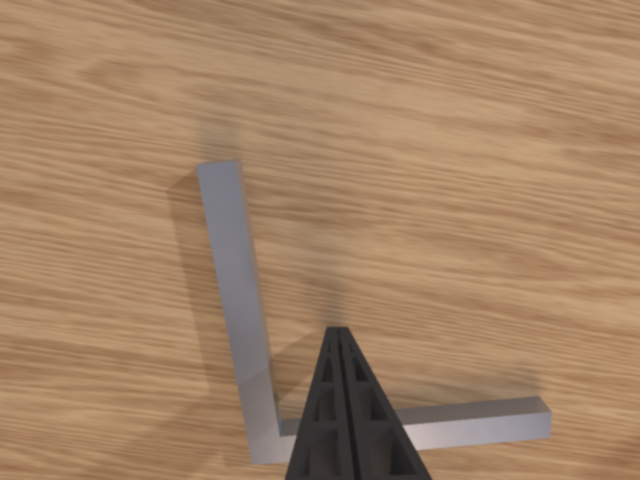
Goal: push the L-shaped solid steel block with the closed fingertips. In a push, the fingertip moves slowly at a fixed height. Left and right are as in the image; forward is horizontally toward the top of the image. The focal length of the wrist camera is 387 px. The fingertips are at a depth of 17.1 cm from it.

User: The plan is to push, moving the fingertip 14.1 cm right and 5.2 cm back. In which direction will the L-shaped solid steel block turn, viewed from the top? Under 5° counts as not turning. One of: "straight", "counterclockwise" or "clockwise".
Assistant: straight
